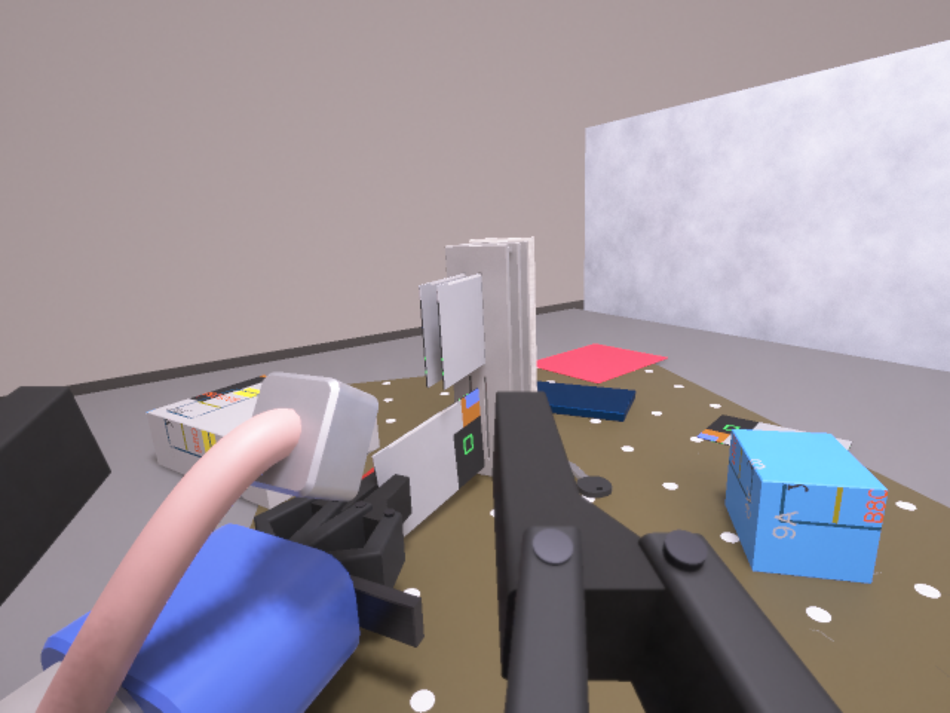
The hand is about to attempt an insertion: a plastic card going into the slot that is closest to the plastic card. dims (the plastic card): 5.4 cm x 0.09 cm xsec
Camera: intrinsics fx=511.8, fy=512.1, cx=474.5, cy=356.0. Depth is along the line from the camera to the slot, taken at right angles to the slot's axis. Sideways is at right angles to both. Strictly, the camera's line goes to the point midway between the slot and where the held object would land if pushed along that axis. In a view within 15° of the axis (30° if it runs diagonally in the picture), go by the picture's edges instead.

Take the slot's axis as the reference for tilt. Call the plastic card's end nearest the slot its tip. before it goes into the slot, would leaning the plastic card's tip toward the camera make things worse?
yes
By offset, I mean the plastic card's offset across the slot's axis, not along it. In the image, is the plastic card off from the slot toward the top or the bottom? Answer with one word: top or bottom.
bottom
